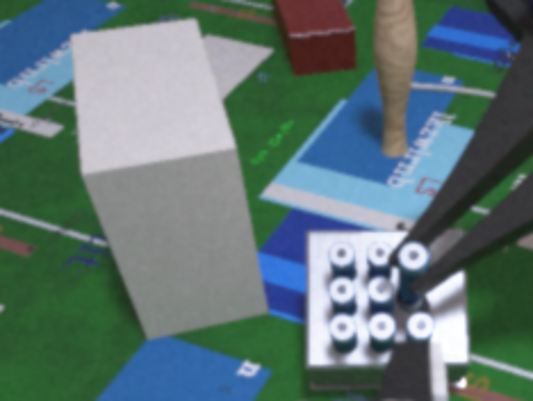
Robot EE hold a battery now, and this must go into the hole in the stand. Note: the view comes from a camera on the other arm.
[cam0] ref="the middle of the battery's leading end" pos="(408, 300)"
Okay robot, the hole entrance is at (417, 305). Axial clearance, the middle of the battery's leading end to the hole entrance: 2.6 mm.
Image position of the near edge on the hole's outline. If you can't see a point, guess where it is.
(415, 317)

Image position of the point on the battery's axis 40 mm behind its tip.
(413, 260)

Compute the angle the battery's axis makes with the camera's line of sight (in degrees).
21 degrees

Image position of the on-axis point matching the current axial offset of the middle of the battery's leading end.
(417, 303)

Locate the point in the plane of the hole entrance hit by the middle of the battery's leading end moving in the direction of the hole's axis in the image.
(408, 302)

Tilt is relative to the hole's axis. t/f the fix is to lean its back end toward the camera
true

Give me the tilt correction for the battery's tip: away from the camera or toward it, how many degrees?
Away from the camera, 2°

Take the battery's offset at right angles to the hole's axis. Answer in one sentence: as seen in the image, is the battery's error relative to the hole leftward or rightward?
Its error is leftward.

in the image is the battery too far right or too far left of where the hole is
too far left

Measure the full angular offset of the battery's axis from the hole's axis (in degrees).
2 degrees
